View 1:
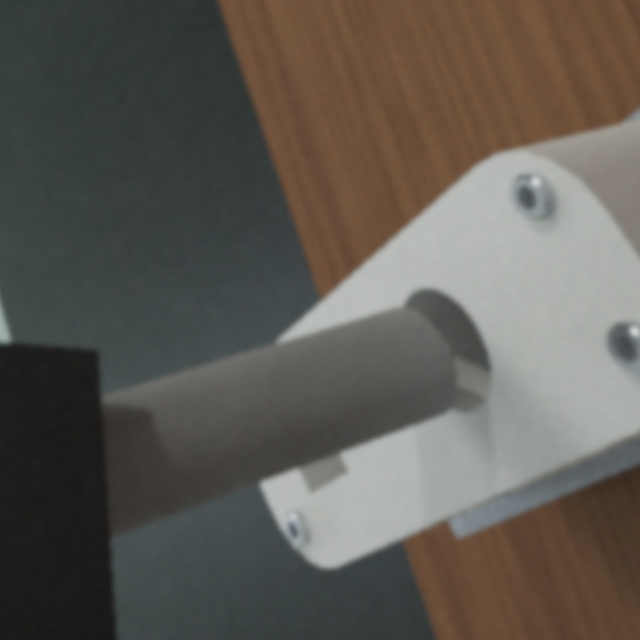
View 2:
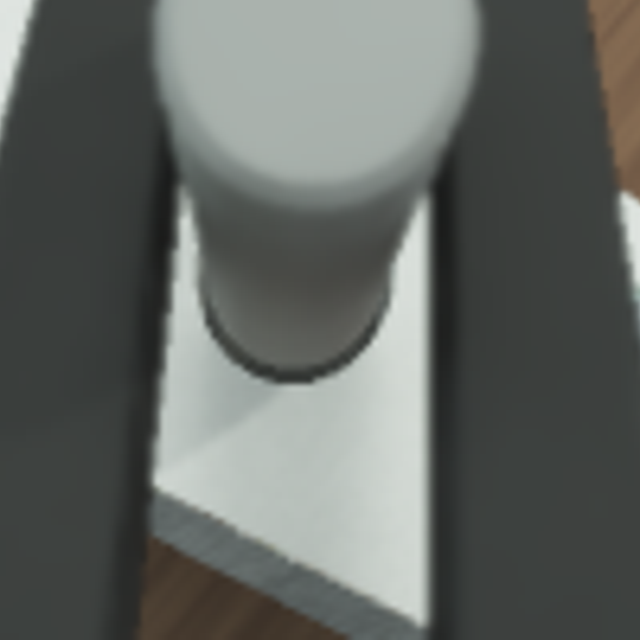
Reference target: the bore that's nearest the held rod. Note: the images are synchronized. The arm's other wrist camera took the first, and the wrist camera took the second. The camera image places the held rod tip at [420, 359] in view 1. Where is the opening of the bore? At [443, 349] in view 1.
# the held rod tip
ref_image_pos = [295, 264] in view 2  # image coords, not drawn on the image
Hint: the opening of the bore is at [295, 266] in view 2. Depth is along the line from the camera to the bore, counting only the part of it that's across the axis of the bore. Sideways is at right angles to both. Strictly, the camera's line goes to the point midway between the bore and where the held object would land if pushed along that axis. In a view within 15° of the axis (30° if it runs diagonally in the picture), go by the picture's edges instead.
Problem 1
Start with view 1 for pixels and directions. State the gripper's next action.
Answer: It's lined up and straight, so guide it straight in.
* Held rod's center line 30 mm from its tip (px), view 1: [167, 444]
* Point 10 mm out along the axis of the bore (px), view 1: [367, 374]
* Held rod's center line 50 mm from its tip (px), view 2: [308, 120]
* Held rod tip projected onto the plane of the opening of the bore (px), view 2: [295, 271]
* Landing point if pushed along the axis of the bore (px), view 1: [445, 351]

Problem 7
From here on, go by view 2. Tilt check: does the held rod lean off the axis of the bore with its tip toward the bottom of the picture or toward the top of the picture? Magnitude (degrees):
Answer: 0°

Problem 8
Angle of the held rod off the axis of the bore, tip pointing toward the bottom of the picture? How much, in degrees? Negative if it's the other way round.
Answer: 0
